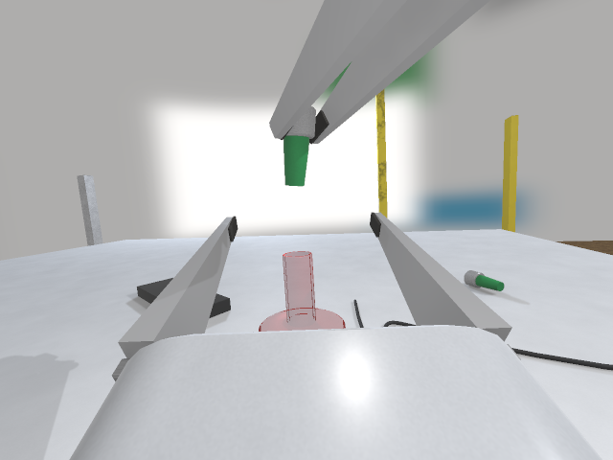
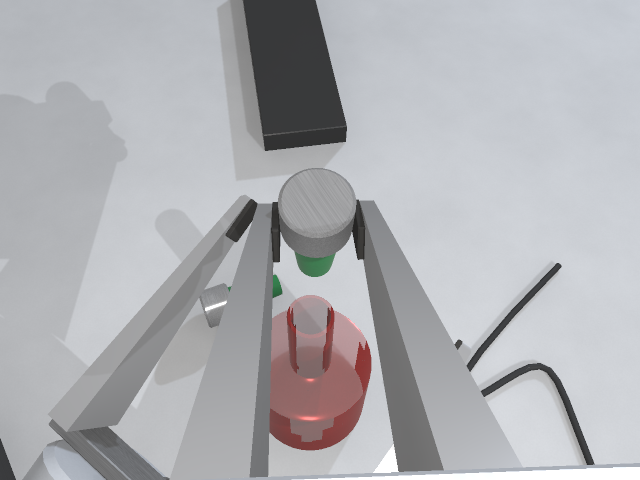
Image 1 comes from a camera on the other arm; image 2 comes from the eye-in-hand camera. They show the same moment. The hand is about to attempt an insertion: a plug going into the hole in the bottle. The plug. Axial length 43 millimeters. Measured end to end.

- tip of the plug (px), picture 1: (294, 185)
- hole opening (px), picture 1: (297, 253)
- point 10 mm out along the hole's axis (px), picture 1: (296, 237)
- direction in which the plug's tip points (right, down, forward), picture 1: [-0.05, 0.97, 0.23]
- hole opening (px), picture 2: (310, 315)
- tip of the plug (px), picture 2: (314, 260)
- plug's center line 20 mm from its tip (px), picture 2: (315, 235)
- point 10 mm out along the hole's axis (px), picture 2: (310, 303)
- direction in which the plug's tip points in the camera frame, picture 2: [-0.01, 0.39, 0.92]
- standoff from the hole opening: 41.9 mm
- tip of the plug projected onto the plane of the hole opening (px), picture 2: (313, 316)
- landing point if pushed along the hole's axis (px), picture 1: (299, 253)

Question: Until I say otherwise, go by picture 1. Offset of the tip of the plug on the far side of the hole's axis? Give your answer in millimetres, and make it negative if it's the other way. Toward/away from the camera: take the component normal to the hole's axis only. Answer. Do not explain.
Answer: +0.5

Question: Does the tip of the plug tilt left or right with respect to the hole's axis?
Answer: left

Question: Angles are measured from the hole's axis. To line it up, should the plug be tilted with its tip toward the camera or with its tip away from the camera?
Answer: Tilt it 7° with its tip toward the camera.

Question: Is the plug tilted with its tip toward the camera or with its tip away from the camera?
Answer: It's tilted 7° with its tip away from the camera.

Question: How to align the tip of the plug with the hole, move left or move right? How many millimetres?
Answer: 1.1 mm left

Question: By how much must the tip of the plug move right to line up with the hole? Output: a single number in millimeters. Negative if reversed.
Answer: -1.1
